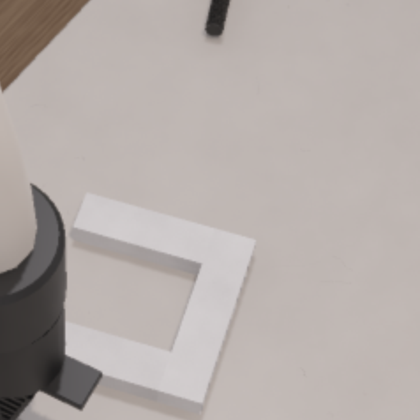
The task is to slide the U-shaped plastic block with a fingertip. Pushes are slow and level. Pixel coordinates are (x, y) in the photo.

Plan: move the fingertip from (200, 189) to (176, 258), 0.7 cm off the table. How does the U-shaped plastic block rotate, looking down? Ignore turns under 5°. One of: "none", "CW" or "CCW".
none
